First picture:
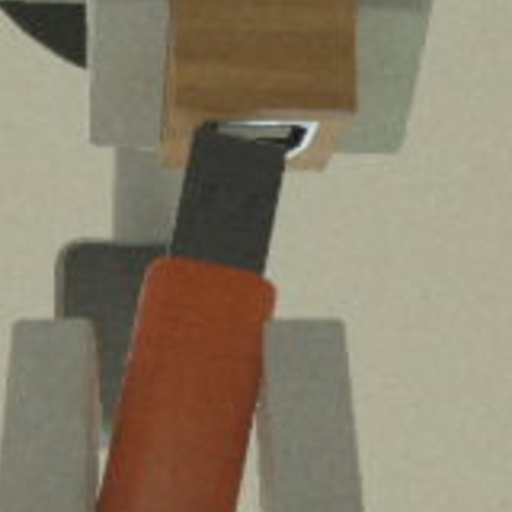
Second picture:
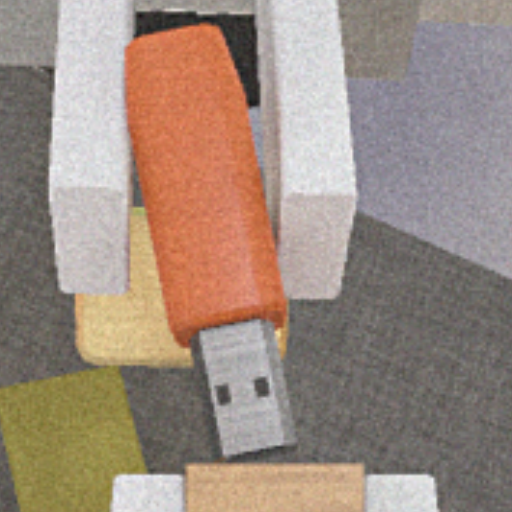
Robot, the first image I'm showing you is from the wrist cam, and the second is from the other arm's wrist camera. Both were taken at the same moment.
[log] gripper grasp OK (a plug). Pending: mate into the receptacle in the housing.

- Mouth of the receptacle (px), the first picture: (253, 141)
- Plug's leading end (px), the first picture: (236, 150)
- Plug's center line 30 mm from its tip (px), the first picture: (167, 492)
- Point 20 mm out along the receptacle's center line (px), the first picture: (256, 365)
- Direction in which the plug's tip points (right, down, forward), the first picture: [0.20, -0.96, 0.19]
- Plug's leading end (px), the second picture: (255, 456)
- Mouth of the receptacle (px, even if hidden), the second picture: (274, 471)
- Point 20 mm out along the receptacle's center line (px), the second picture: (274, 254)
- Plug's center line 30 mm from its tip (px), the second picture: (192, 140)
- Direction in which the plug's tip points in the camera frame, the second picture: [0.20, 0.98, 0.01]
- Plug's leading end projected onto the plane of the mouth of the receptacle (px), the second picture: (255, 472)
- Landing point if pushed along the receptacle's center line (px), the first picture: (235, 133)

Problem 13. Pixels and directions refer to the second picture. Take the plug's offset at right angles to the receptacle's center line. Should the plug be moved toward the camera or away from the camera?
toward the camera

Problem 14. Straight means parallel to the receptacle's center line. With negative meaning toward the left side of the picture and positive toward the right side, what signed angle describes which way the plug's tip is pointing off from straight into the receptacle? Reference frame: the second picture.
+11.3°
